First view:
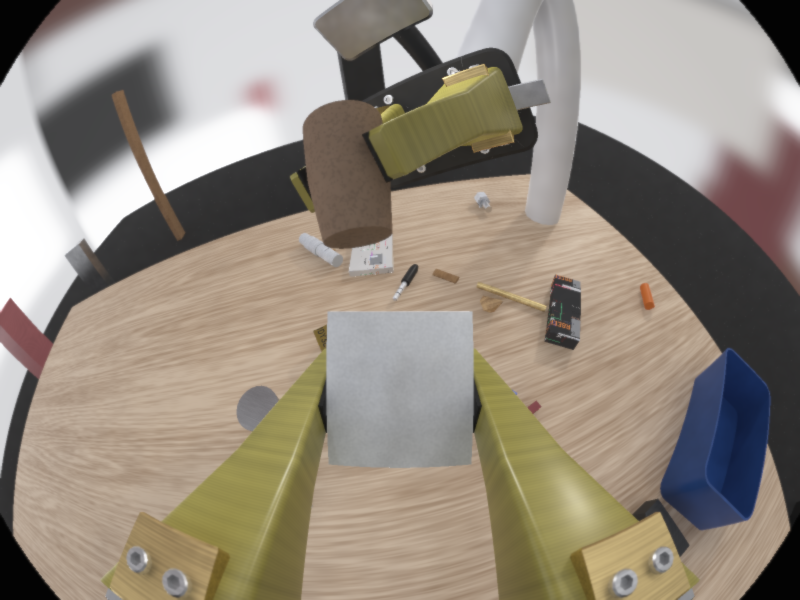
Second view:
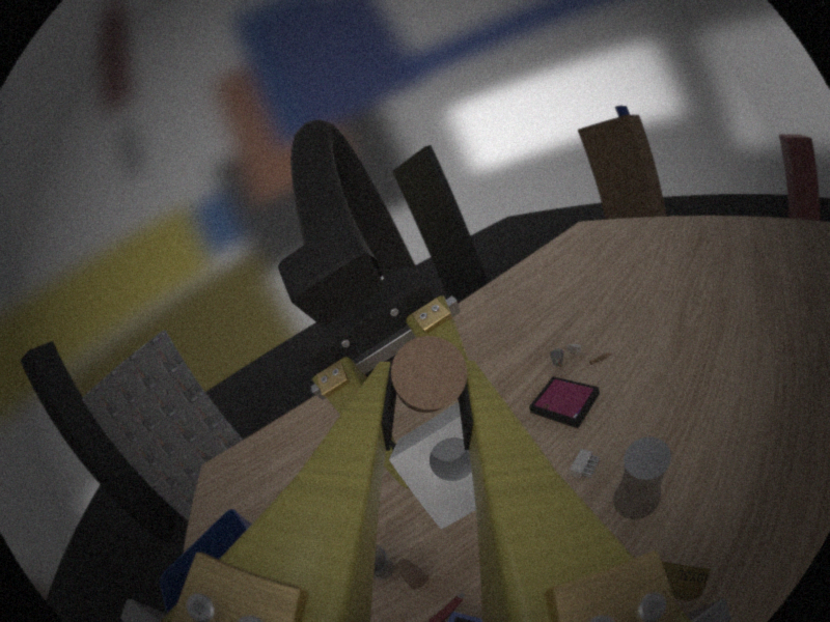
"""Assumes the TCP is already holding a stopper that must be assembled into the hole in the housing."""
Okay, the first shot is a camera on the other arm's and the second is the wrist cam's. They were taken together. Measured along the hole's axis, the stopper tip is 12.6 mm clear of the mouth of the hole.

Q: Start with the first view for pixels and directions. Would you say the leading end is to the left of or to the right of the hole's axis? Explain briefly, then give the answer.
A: Leading end at (358, 238), hole at (390, 318)
Gap along the axis ≈ 12.6 mm
Pushed straight in, it lands at (355, 298)
Its miss has a component of 34.0 px left
Scale that way ≈ 4.07 px/mm
Offset = 34.0 / 4.07 = 8.4 mm
=> Left
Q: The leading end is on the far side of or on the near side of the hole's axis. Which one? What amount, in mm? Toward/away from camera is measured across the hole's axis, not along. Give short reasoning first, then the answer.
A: The first view: leading end at (358, 238), hole at (390, 318)
The second view: leading end at (422, 390), hole at (453, 459)
Let g be the gap along the axis, d the offset away from the first view's camera, and s the offset to the right in the first view
s ≈ -8.3 mm
In the first view it looks 16.2 mm out along the axis: 0.99 g - 0.12 d - 0.01 s = 16.2
In the second view it looks -25.9 mm out along the axis: 0.29 g + 0.89 d + 0.34 s = -25.9
Solving: g = 12.6 mm, d = -30.0 mm
=> Near side, 30.0 mm
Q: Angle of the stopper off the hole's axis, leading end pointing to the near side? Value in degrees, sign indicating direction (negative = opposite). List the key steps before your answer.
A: Leading end at (358, 238)
20 mm back along its center line: (346, 156)
If it were straight, that would be at (363, 161)
The difference has a component of 6.6 px to the near side
At about 2.65 px/mm, that's 6.6 / 2.65 = 2.5 mm
Its back end leans asin(2.5 / 20) = 7° that way, so its leading end points to the far side
=> -7
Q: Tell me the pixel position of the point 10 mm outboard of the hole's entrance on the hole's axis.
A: (391, 285)
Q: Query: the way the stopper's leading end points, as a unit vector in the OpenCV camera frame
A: [0.18, 0.98, -0.04]
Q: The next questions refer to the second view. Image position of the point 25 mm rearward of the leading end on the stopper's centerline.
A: (428, 375)
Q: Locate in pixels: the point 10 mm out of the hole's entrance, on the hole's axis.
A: (455, 467)
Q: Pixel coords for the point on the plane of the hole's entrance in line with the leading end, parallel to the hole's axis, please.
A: (423, 389)
